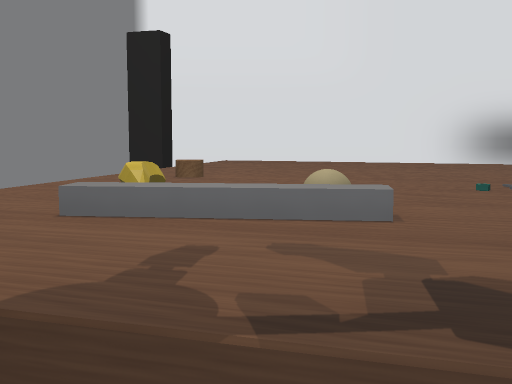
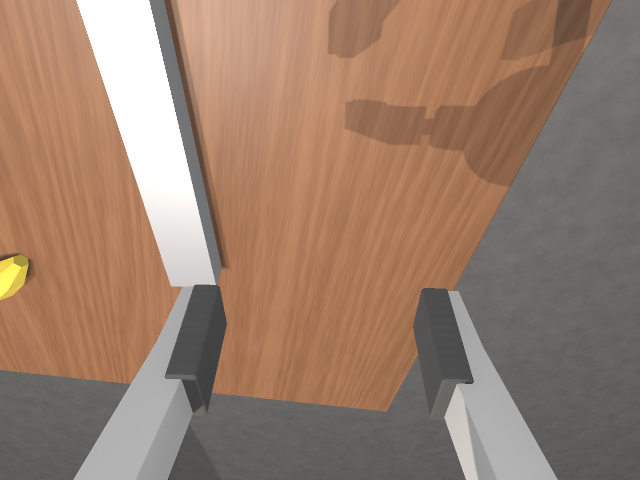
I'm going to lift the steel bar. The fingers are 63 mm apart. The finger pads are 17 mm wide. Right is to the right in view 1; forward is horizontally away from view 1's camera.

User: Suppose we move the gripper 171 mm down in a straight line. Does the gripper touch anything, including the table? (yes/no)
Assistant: yes
